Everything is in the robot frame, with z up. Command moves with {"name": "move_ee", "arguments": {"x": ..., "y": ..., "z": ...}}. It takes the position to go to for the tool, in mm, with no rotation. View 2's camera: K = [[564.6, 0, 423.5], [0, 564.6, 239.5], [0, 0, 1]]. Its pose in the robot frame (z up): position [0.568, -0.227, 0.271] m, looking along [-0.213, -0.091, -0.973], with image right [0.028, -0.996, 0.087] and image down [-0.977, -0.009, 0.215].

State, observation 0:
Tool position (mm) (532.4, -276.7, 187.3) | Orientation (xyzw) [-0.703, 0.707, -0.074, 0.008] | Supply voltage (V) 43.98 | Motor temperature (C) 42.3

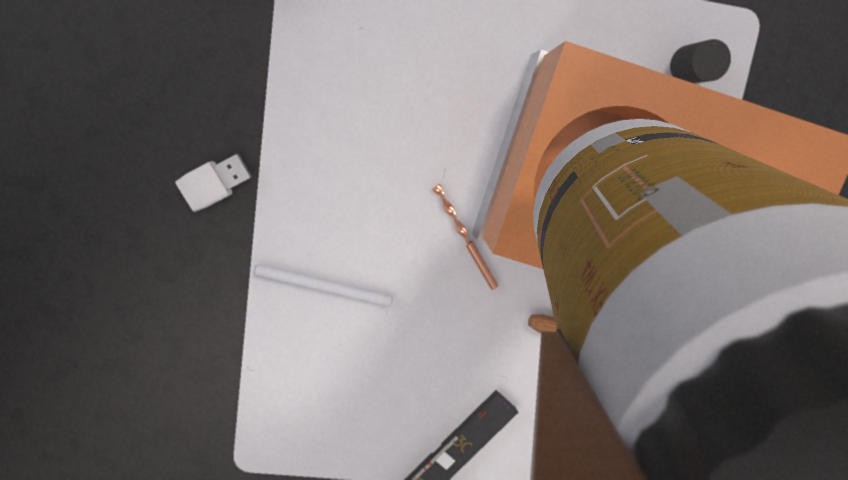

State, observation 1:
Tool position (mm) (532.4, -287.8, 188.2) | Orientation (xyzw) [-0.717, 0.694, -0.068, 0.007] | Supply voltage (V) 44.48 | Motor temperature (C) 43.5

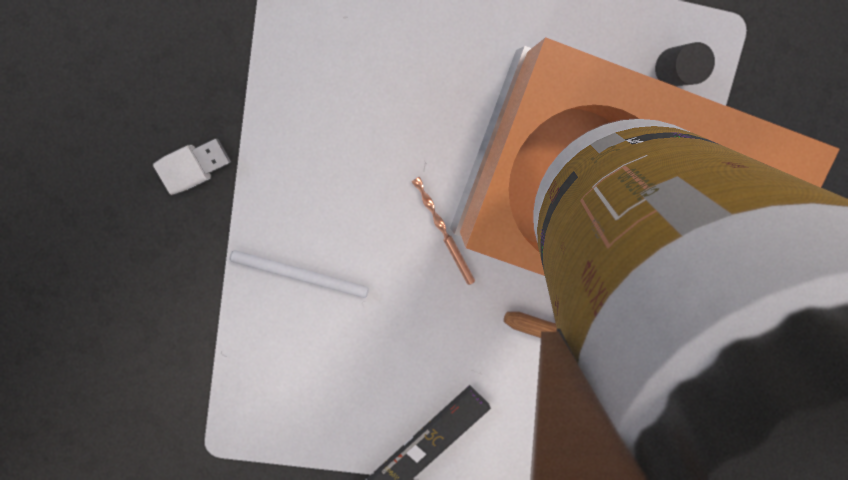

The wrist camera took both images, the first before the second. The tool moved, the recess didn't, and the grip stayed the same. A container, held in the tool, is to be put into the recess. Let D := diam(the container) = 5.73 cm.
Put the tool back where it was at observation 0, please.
{"name": "move_ee", "arguments": {"x": 532.4, "y": -276.7, "z": 187.3}}

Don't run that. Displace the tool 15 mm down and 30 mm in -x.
{"name": "move_ee", "arguments": {"x": 502.4, "y": -287.8, "z": 173.2}}
